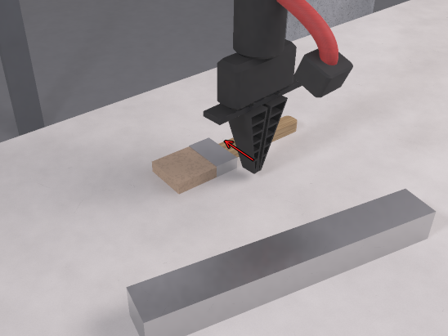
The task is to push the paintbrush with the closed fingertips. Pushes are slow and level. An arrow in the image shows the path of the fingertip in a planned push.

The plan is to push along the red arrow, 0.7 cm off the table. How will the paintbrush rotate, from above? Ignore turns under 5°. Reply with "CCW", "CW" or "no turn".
CCW
